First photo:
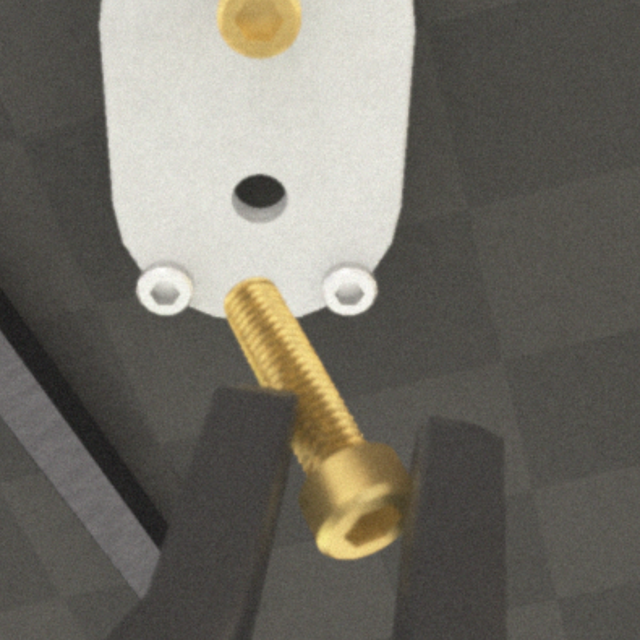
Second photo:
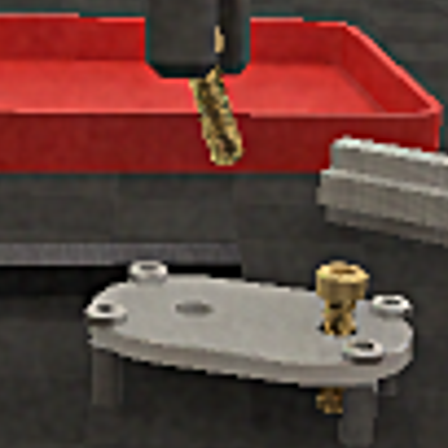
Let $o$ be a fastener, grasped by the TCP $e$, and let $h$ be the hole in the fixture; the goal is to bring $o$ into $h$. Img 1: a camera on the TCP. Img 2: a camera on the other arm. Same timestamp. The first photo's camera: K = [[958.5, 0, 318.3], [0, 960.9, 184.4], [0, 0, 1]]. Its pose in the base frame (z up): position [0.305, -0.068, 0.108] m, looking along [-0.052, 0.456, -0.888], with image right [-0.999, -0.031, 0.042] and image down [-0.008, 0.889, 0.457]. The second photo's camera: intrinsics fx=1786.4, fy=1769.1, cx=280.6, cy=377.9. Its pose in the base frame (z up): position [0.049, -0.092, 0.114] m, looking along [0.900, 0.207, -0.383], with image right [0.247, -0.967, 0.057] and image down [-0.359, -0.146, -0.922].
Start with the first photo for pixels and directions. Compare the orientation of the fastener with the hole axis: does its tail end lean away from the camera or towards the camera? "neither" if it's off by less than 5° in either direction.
Away

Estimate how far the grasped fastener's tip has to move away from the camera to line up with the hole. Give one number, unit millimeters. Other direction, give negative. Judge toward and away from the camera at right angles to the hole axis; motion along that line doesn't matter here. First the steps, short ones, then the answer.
The first photo: tip at (249, 297), hole at (259, 199)
The second photo: tip at (227, 156), hole at (193, 308)
Let g be the gap along the axis, d the offset away from the first photo's camera, and s the offset to the right in the first photo
s ≈ -0.7 mm
In the first photo it looks 8.3 mm out along the axis: 0.47 g + 0.88 d + 0.01 s = 8.3
In the second photo it looks 23.9 mm out along the axis: 0.94 g + 0.11 d - 0.33 s = 23.9
Solving: g = 25.7 mm, d = -4.3 mm
So: 4.3

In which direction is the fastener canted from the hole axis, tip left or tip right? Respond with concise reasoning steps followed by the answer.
Tip at (249, 297)
20 mm back along its center line: (350, 484)
If it were straight, that would be at (242, 466)
The difference has a component of 110.6 px right
At about 14.6 px/mm, that's 110.6 / 14.6 = 7.6 mm
Its tail end leans asin(7.6 / 20) = 22° that way, so its tip points left
So: Left

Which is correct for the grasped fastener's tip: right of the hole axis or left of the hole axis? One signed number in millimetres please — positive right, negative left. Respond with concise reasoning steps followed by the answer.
Tip at (249, 297), hole at (259, 199)
Gap along the axis ≈ 25.7 mm
Pushed straight in, it lands at (254, 164)
Its miss has a component of 6.3 px left
Scale that way ≈ 9.11 px/mm
Offset = 6.3 / 9.11 = 0.7 mm
So: -0.7

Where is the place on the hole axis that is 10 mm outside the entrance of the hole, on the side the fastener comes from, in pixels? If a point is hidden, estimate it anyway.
(258, 245)

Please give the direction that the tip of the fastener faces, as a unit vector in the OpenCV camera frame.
[-0.41, -0.57, 0.71]

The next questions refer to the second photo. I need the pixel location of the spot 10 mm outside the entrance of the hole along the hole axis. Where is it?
(196, 250)

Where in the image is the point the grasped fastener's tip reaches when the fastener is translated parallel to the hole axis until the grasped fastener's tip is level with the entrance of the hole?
(220, 311)

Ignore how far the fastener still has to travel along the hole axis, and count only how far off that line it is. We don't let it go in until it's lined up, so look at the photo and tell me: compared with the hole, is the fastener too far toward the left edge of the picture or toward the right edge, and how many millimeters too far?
Toward the right edge, 4.3 mm

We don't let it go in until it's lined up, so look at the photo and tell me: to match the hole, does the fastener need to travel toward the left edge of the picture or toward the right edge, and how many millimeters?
Toward the left edge, 4.3 mm
